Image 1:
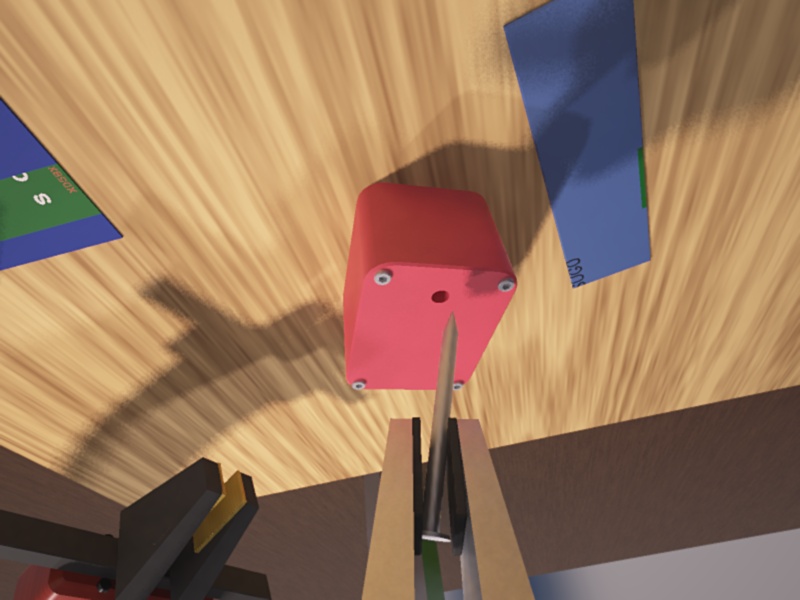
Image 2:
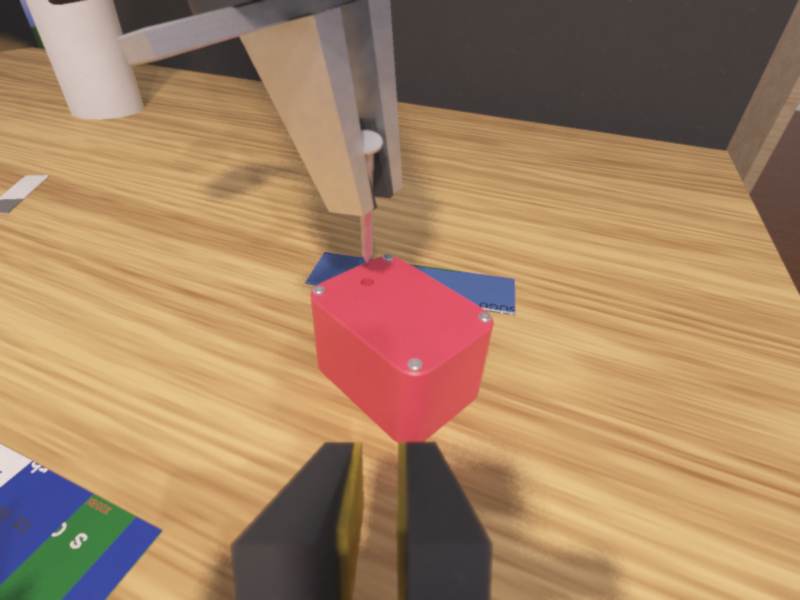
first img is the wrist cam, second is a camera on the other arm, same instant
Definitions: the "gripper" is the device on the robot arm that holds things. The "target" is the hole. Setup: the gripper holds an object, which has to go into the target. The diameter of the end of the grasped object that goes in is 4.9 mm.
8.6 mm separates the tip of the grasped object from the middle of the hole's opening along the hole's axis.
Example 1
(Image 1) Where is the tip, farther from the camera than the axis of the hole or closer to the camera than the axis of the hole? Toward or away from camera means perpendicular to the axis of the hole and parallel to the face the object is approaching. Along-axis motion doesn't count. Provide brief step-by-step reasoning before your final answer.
Image 1: tip at (452, 311), hole at (440, 296)
Image 2: tip at (367, 262), hole at (367, 282)
Let g be the gap along the axis, d the offset away from image 1's camera, and s the offset to the right in image 1
s ≈ 2.7 mm
In image 1 it looks 5.4 mm out along the axis: 0.74 g + 0.67 d - 0.01 s = 5.4
In image 2 it looks 8.7 mm out along the axis: 0.81 g - 0.26 d + 0.52 s = 8.7
Solving: g = 8.6 mm, d = -1.4 mm
Answer: Closer
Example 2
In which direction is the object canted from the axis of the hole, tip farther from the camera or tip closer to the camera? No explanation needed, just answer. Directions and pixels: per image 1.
Closer
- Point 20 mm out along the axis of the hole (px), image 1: (451, 345)
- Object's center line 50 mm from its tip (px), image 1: (435, 476)
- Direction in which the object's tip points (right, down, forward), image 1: [0.15, -0.85, 0.50]
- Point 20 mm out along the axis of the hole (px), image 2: (367, 243)
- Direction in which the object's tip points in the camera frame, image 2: [-0.05, 0.55, 0.84]
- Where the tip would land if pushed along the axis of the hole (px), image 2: (367, 278)
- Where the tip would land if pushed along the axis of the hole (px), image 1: (447, 292)
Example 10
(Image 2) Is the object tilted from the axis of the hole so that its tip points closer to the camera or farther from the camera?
Farther
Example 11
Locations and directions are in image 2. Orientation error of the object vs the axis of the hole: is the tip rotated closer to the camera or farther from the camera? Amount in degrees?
Farther, 19 degrees
